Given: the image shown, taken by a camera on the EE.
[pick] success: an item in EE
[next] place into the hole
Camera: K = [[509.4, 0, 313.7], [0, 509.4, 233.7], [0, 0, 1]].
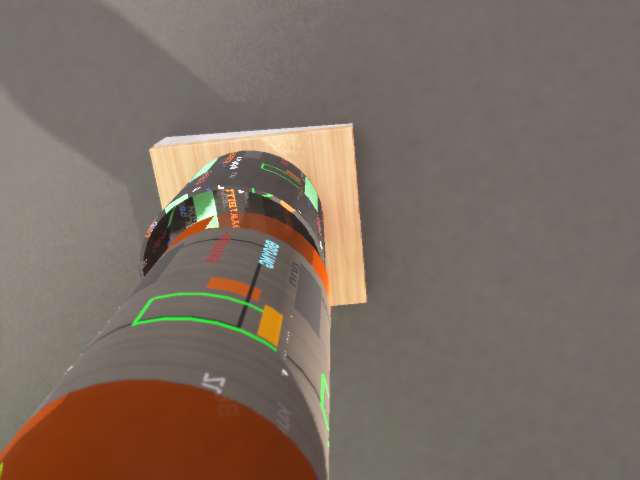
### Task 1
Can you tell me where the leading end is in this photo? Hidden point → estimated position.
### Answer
[245, 291]

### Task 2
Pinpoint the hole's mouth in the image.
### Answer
[233, 275]

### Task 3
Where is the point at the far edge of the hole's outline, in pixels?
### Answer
[210, 348]

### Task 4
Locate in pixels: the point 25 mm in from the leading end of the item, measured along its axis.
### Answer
[232, 327]

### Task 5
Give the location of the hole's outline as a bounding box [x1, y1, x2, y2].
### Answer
[143, 189, 322, 352]

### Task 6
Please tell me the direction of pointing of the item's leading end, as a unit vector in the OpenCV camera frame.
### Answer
[0.04, -0.35, 0.94]

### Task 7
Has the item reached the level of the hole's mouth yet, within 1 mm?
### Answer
No

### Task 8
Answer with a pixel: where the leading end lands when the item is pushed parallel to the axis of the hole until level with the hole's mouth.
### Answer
[249, 277]

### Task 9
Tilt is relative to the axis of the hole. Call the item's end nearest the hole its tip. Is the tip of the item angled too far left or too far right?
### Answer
Too far right

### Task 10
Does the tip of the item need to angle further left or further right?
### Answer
Further left
